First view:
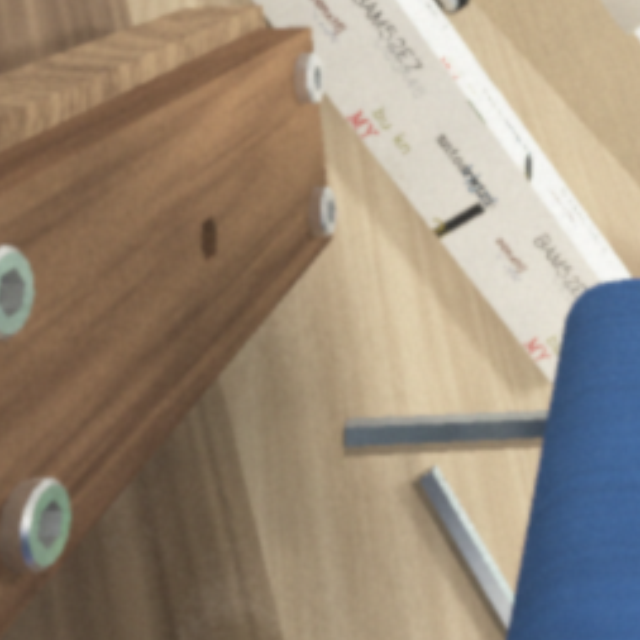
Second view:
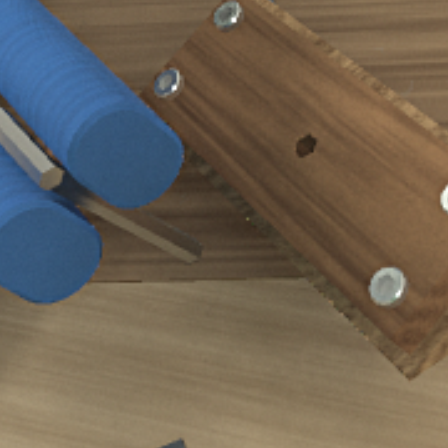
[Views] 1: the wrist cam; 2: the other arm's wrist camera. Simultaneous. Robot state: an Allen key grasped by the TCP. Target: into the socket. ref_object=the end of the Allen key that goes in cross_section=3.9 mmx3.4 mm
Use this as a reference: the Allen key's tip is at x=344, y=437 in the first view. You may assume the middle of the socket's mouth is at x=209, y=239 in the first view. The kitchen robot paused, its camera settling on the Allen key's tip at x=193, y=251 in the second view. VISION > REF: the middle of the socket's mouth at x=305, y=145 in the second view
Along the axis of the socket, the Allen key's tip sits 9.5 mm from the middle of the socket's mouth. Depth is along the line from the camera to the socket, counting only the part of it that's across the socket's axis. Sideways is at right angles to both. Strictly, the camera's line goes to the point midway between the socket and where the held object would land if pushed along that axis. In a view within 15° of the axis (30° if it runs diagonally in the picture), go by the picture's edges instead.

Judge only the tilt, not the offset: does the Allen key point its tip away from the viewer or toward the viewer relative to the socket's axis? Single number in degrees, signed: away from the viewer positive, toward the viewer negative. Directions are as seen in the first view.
-8
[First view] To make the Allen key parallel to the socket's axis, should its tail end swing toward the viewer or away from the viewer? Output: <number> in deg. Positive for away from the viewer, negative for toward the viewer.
-8
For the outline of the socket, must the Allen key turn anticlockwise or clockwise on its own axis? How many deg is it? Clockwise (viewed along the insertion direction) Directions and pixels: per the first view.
Hard to tell from this view: somewhere between 15 deg clockwise and 16 deg anticlockwise. A closer look or another angle would help.
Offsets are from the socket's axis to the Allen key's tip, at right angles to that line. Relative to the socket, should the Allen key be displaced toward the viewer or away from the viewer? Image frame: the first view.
Toward the viewer
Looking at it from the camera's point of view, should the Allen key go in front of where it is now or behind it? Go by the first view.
front
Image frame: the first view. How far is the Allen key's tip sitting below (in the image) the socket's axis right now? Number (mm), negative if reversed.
20
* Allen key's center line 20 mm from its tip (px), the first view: x=535, y=429
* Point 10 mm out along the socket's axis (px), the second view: x=274, y=118
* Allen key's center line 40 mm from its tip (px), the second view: x=37, y=167
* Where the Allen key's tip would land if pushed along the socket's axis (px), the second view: x=226, y=274
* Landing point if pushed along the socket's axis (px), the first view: x=255, y=439
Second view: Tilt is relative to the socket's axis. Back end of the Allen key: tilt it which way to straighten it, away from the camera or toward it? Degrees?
Away from the camera, 8°
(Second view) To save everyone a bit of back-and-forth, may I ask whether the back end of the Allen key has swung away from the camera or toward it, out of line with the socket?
Toward
